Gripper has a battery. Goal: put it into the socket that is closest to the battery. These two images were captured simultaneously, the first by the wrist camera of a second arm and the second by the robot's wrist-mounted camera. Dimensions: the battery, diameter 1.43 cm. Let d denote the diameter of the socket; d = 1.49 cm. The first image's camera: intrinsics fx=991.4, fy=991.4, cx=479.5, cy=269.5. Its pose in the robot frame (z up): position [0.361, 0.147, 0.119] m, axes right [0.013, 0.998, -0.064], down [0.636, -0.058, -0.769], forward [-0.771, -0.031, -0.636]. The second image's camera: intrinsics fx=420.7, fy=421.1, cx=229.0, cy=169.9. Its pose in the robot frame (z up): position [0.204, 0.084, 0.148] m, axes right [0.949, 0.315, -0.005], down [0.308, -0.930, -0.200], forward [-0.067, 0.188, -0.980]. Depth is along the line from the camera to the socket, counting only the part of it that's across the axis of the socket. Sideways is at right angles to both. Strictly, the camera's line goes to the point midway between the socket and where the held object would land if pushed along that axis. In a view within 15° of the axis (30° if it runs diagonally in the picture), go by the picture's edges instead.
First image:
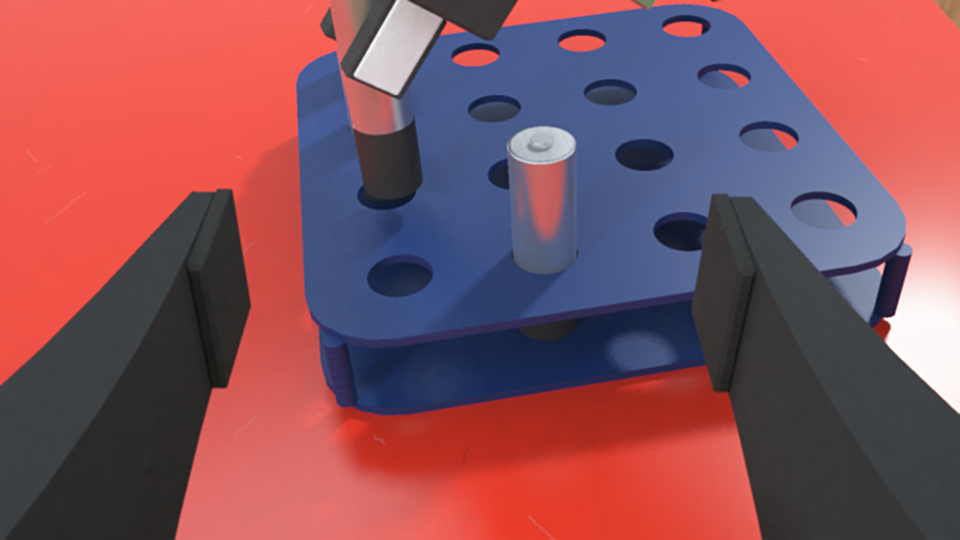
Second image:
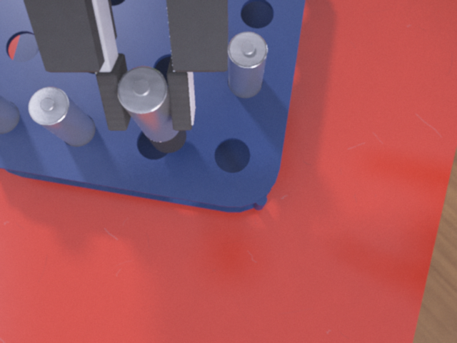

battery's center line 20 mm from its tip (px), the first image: (381,109)

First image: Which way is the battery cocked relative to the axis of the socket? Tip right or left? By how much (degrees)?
1° right

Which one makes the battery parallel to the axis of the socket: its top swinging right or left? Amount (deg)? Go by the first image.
1° right
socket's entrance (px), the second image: (154,142)
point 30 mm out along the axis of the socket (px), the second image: (139,119)
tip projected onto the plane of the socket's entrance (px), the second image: (171,140)

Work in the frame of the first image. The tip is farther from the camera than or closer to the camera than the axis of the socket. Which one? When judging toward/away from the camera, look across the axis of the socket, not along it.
closer

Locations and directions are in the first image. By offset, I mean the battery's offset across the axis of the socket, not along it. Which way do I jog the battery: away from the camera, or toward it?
away

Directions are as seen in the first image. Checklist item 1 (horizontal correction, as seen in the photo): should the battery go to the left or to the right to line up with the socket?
Left

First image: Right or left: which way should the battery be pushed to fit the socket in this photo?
It should be pushed to the left.
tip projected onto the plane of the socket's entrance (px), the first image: (397,206)
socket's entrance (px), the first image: (386,192)
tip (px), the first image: (393,183)
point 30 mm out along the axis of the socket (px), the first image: (370,85)
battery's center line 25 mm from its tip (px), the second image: (157,116)
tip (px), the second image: (168,136)
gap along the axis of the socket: 7.1 mm

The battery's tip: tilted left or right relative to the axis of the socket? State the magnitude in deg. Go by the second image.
1° right

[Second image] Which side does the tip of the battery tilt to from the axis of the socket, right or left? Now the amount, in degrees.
1° right
